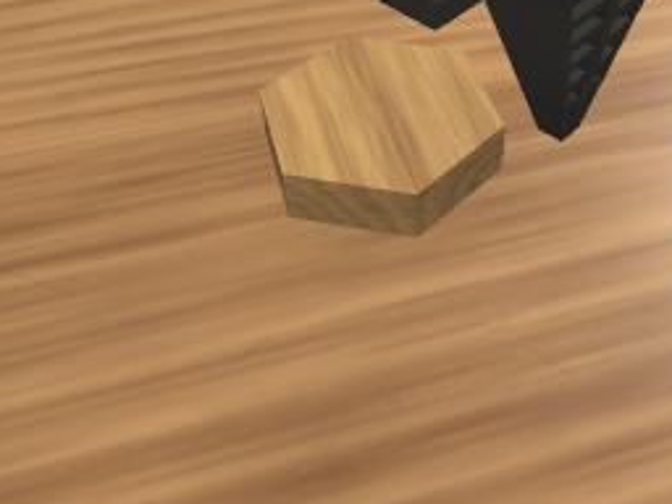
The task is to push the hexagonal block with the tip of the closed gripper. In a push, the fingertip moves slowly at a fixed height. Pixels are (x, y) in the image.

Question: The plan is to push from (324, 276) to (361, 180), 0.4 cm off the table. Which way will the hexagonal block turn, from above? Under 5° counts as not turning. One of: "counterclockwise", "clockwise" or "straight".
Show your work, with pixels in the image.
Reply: In the image, it goes mostly up.
The center of mass is at (380, 129). Projected to the push's height, it's at (381, 137).
The push's line passes through the center of mass.
Pushing up, through the center of mass, slides it with almost no turn.
Answer: straight
